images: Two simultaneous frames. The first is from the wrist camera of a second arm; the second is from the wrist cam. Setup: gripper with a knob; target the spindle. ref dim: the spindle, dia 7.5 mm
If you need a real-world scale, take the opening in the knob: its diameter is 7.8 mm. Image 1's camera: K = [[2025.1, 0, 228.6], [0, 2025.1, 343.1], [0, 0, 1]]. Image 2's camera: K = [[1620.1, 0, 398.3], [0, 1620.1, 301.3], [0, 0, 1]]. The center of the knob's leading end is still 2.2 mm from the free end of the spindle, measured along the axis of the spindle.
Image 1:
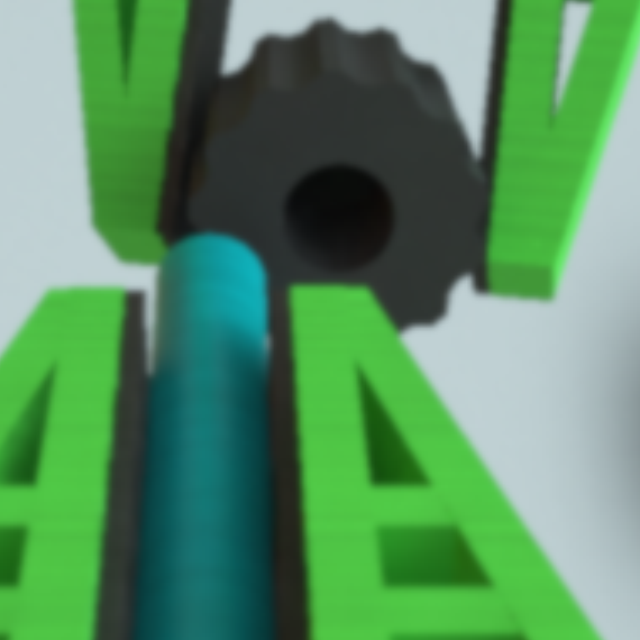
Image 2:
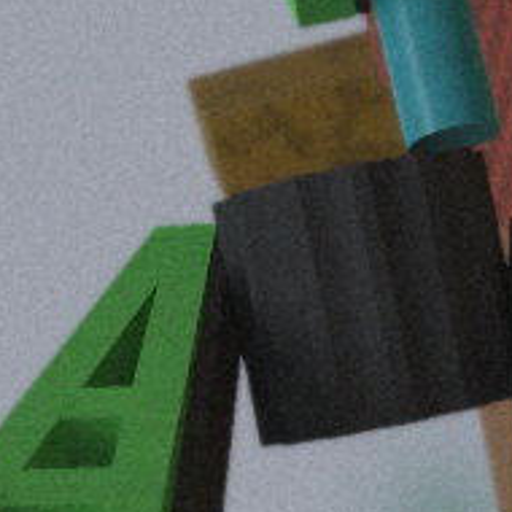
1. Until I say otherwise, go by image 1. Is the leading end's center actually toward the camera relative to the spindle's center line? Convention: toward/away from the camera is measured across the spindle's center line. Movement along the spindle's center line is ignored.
yes
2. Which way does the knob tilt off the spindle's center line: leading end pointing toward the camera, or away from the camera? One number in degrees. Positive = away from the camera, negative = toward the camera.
-10
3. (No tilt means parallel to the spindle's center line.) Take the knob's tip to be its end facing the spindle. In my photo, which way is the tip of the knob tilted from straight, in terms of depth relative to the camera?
Toward the camera
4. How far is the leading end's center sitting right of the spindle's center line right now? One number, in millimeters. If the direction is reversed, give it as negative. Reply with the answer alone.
+9.0
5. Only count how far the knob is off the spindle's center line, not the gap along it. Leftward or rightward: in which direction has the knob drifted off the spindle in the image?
Rightward
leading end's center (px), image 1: (338, 218)
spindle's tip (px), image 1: (209, 283)
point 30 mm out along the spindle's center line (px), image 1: (213, 108)
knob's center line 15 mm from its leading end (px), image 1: (331, 161)
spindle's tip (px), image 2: (454, 140)
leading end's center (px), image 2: (347, 178)
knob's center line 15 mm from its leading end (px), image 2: (388, 376)
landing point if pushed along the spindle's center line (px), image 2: (341, 150)
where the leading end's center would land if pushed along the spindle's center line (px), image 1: (340, 233)
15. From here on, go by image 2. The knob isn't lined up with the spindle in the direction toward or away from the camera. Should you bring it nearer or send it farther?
Farther
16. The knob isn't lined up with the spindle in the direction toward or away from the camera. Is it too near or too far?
Too near
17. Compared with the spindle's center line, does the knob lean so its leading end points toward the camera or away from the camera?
toward
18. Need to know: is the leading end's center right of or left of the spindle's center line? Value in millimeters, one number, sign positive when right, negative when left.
-8.5
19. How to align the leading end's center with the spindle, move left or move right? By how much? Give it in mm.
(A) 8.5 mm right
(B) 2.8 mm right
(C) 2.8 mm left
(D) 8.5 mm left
A
